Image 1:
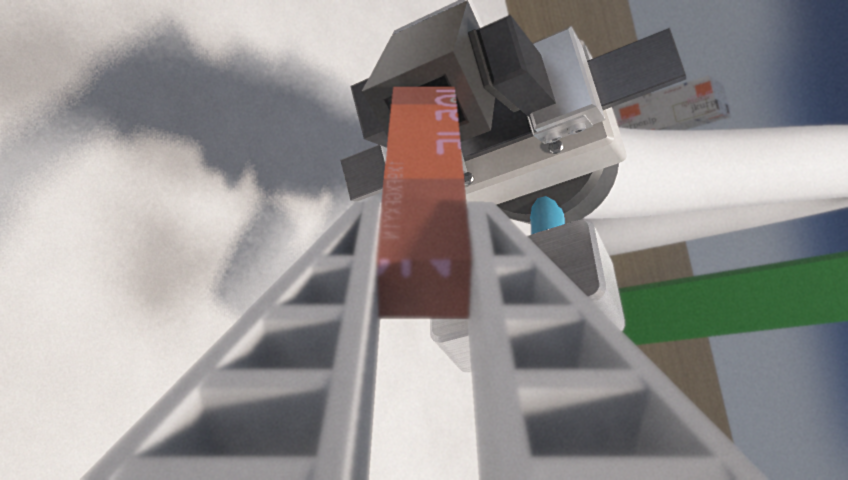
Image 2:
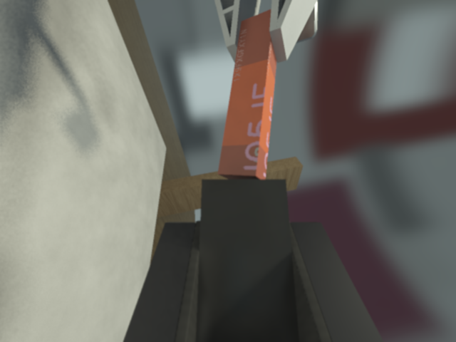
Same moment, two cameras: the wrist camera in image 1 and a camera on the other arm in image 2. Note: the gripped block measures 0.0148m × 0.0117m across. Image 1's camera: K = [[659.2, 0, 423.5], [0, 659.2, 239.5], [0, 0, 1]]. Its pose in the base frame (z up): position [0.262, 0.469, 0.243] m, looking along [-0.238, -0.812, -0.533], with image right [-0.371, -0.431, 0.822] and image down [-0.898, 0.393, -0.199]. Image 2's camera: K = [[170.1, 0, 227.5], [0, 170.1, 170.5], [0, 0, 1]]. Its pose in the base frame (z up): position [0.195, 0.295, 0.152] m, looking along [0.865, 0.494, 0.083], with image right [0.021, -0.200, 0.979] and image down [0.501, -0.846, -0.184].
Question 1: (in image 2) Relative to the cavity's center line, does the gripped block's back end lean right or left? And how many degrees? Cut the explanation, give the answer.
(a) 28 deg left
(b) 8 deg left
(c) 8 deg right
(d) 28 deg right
c

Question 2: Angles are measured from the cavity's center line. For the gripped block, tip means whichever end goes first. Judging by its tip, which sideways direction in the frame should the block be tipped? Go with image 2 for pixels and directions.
Right

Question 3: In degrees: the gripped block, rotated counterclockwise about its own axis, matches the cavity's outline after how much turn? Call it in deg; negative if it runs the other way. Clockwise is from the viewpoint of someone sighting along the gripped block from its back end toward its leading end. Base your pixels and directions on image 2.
27

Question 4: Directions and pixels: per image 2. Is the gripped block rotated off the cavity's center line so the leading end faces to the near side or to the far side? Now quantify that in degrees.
1 deg to the far side

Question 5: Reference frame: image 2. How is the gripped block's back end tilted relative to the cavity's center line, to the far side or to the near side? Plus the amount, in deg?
1 deg to the near side

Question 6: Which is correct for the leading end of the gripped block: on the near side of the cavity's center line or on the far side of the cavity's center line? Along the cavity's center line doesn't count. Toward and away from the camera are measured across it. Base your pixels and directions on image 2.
far side
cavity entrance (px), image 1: (426, 110)
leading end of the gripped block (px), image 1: (423, 109)
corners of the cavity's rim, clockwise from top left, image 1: (387, 100), (443, 76), (465, 121), (410, 143)
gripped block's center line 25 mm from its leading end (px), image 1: (423, 155)
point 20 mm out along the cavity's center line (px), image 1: (414, 148)
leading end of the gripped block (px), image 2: (241, 178)
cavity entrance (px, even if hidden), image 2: (241, 184)
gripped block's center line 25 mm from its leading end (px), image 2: (249, 118)
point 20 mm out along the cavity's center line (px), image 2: (240, 134)
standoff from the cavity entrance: 3 mm
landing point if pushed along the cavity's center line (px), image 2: (242, 185)
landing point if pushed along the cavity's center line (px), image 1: (425, 105)
